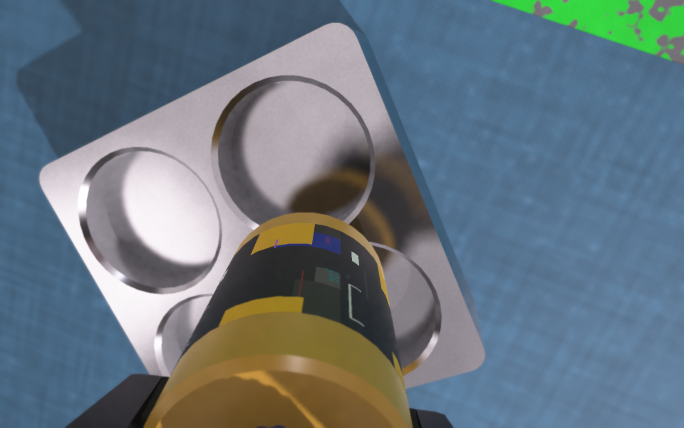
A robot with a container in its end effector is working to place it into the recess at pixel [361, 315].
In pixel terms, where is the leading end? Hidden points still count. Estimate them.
(306, 283)
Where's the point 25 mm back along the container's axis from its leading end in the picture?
(301, 318)
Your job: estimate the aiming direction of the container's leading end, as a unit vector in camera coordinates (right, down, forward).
[0.00, -0.31, 0.95]
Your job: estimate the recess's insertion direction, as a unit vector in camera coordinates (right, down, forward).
[0.17, -0.29, 0.94]
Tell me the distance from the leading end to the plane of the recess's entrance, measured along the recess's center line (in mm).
12 mm
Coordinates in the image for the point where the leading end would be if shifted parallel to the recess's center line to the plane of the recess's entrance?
(314, 271)
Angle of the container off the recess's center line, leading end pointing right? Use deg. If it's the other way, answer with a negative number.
-9
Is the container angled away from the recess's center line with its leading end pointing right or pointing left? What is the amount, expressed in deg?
Left, 9 deg
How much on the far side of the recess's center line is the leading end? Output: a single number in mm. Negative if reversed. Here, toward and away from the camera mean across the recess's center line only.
-10
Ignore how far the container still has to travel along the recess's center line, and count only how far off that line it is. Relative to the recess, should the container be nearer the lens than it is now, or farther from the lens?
Farther
